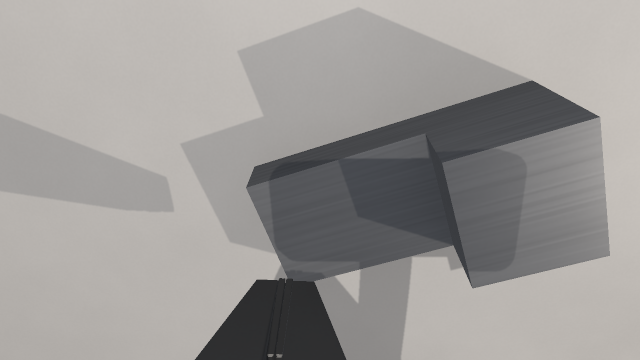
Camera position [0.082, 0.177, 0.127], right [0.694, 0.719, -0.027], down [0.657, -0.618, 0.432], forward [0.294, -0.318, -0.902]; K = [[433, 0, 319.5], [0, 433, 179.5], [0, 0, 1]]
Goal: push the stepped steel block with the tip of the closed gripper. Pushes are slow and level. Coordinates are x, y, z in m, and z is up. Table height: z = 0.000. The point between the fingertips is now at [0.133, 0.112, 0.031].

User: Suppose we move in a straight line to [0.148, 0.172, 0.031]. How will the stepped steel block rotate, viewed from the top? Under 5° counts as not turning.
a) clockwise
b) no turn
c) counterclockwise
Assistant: b

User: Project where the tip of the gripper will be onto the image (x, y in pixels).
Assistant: [498, 200]

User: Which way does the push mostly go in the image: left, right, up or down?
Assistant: right

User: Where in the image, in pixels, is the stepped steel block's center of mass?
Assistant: [438, 190]

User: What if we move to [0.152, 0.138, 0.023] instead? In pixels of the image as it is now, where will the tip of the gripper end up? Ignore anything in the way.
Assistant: [398, 266]

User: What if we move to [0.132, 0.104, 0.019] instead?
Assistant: [270, 281]

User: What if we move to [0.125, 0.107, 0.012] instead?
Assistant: [265, 248]

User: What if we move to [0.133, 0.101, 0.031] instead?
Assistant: [260, 314]
